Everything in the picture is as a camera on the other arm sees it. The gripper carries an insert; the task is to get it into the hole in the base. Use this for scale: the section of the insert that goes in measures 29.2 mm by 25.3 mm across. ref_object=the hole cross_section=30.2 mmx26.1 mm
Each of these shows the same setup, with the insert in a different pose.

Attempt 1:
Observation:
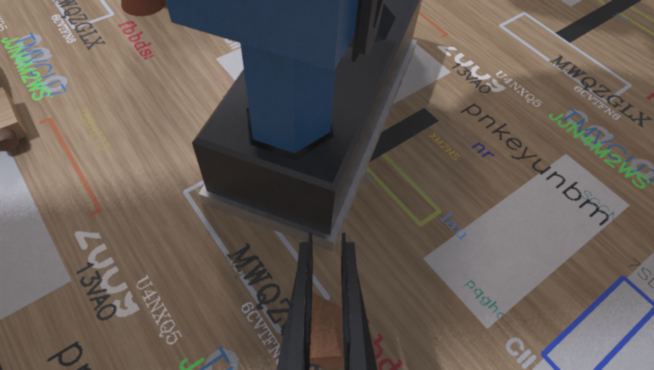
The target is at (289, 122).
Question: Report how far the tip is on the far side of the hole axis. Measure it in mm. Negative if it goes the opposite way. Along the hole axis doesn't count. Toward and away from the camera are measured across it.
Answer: 0.0
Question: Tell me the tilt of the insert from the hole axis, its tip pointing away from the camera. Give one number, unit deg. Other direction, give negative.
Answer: 0.0
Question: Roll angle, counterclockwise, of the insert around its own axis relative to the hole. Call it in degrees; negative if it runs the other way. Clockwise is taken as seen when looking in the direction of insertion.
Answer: 0.0
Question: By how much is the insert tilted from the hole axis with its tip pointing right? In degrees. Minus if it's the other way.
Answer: 0.0
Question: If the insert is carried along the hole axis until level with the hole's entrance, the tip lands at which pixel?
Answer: (289, 122)

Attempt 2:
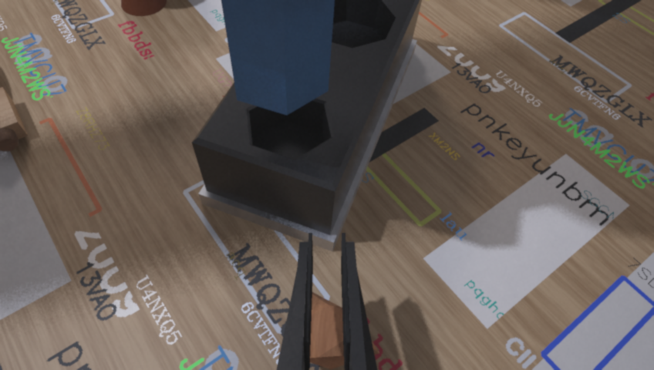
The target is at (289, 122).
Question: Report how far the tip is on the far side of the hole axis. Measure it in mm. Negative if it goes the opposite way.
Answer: -5.4
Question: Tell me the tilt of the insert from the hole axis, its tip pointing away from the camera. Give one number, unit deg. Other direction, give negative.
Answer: 0.0
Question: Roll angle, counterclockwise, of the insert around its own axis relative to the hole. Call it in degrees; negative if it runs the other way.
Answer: 1.3
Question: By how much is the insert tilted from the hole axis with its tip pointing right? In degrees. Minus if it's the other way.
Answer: 0.0
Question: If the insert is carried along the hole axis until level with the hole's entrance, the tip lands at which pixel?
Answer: (282, 135)

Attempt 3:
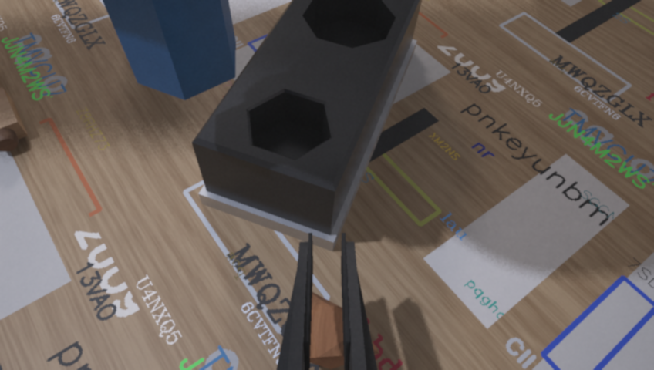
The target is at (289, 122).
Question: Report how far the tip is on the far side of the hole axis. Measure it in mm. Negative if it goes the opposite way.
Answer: -1.2
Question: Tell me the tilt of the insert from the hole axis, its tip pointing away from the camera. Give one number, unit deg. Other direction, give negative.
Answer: -1.2
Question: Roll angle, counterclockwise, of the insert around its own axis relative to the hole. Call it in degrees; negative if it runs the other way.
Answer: -3.6
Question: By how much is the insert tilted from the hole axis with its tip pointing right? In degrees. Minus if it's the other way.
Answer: 1.7
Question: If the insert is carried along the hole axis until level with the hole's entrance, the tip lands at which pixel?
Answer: (207, 134)

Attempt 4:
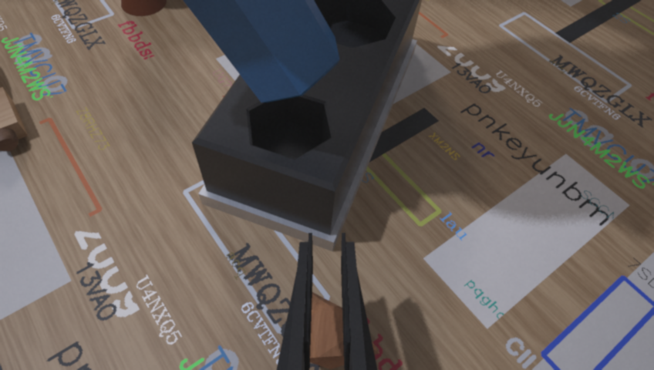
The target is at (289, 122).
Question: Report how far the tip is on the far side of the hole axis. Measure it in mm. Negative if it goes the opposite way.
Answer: -2.9
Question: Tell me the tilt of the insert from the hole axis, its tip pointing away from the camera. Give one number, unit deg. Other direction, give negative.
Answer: -15.1
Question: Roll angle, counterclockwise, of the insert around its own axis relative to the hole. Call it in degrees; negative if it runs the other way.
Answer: -1.4
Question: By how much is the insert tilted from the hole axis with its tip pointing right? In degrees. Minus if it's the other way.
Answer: 31.0
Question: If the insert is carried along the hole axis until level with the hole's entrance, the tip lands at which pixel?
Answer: (300, 129)

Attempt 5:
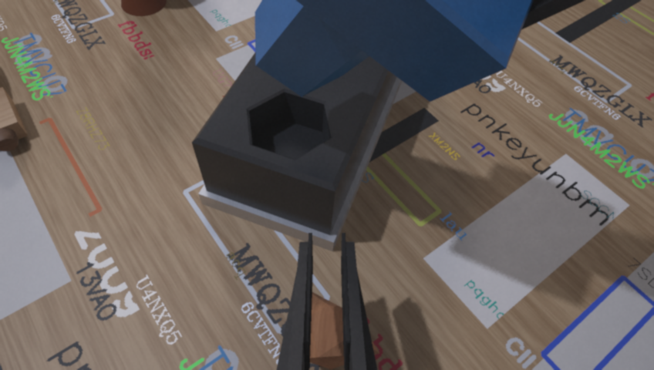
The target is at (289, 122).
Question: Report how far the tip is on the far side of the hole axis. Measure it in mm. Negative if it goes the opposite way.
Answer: -1.2
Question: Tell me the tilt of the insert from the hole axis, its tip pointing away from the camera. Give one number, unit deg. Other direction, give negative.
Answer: 27.4
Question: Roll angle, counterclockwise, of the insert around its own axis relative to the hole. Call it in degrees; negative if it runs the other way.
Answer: -0.6
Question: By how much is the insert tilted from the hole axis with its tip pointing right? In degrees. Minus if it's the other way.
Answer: -20.4
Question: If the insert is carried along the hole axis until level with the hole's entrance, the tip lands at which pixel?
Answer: (298, 125)

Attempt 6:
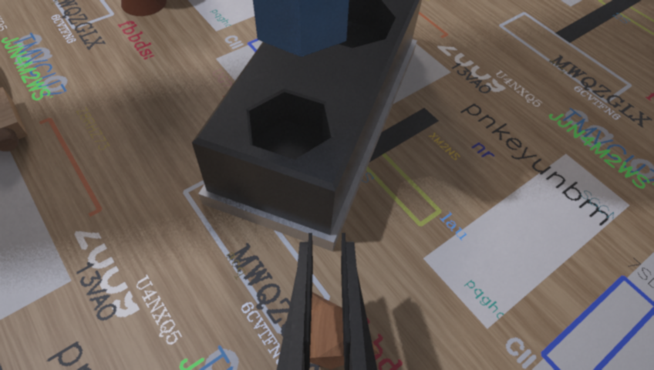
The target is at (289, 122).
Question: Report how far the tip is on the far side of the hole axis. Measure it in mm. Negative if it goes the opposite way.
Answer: 10.2
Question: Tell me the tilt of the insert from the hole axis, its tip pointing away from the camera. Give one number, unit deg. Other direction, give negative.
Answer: -2.9
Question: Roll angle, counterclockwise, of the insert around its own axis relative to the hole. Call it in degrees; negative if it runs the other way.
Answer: -9.1
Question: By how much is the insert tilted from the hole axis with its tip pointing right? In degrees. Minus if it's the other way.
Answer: 1.5
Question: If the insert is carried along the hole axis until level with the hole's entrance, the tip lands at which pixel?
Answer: (302, 100)

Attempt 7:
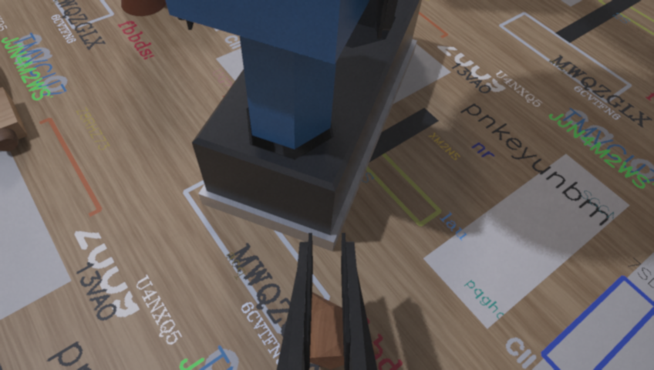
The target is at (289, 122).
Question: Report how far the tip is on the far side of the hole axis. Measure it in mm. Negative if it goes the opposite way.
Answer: 0.0
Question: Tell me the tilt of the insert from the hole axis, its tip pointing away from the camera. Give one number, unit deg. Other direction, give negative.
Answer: 0.1
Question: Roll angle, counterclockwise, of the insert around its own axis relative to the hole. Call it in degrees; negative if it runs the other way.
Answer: 0.0
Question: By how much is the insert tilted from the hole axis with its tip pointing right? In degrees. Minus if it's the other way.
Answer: -0.1
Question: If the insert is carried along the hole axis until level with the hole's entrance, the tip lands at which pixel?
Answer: (289, 122)

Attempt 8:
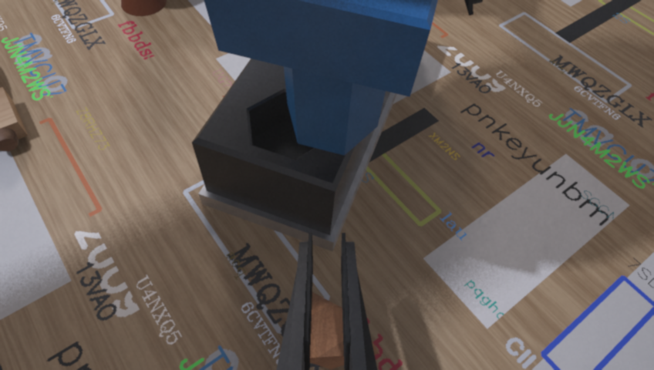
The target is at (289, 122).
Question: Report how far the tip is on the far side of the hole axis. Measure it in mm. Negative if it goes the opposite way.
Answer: -5.7
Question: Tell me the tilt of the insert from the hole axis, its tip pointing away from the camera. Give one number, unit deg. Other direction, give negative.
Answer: 9.2
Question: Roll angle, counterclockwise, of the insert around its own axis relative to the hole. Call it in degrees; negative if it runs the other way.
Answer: 5.2
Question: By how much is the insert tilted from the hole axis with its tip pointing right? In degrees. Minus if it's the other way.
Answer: 1.6
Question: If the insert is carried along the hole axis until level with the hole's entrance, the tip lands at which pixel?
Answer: (330, 136)
